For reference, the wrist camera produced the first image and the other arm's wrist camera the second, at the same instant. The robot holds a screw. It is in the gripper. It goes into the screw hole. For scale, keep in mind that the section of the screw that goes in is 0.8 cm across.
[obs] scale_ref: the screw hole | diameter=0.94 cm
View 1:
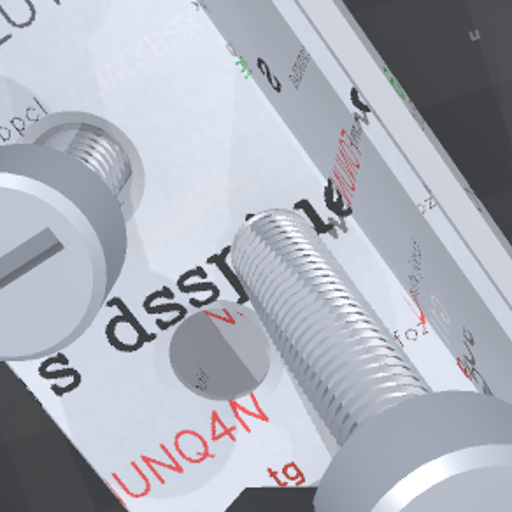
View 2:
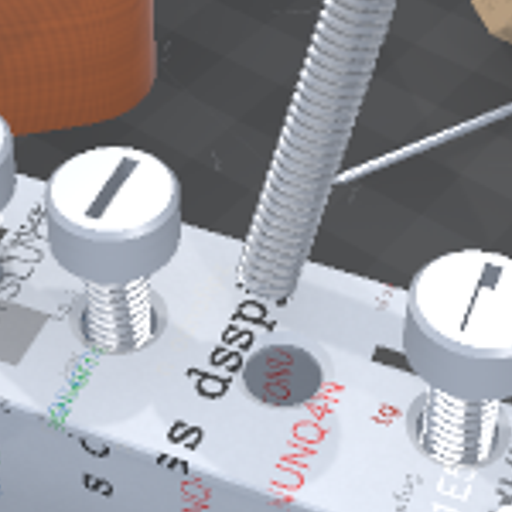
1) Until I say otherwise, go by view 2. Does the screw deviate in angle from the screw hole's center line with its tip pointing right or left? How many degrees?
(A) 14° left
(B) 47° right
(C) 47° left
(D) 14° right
A
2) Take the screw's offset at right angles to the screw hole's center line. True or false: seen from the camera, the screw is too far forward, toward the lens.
False
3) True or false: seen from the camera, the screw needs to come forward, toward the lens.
True
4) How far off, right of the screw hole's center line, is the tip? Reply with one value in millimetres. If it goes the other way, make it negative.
-2.6
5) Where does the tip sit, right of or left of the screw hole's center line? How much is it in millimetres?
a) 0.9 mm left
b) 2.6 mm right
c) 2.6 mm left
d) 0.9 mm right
c
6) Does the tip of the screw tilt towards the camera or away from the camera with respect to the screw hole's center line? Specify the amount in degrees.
towards, 14°
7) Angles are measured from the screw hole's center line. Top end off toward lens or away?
away
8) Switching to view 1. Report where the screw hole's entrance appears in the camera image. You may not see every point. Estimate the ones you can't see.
(218, 359)
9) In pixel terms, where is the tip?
(273, 249)
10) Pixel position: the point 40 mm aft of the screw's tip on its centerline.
(405, 460)
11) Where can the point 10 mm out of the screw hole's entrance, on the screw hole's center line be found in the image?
(199, 413)
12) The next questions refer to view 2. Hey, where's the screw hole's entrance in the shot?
(282, 369)
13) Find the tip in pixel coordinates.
(265, 281)
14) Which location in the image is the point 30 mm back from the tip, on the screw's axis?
(337, 70)
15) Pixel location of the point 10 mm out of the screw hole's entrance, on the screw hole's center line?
(286, 312)
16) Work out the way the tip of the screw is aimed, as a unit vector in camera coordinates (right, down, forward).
[-0.26, 0.85, 0.46]
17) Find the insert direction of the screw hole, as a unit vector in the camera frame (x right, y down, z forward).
[-0.02, 0.75, 0.66]
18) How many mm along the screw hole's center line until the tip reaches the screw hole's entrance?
1.5 mm
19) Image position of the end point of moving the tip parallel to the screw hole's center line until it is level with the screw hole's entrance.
(265, 289)
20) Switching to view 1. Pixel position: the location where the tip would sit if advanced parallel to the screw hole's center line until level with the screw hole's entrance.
(275, 242)
